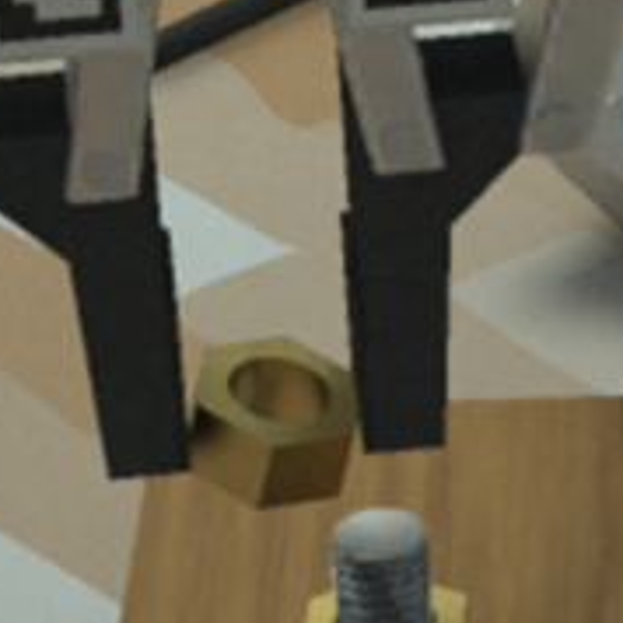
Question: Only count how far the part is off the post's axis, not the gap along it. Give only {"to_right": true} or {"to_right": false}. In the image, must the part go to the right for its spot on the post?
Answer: {"to_right": true}

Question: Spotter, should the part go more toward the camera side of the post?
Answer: Yes

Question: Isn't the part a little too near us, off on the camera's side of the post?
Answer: No

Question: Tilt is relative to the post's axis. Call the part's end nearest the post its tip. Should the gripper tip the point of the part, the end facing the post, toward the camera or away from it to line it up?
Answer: Toward the camera

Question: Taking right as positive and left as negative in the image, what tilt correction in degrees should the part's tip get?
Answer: 14°

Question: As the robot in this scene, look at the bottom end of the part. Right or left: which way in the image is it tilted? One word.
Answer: left
